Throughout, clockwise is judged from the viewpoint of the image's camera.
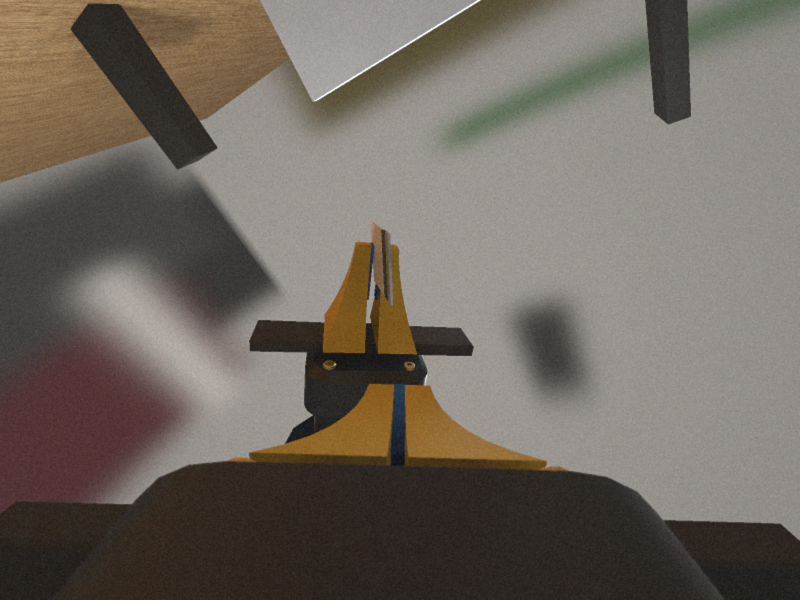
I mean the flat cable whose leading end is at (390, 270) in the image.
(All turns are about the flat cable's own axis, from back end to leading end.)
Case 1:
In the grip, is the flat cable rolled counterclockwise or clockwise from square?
Counterclockwise
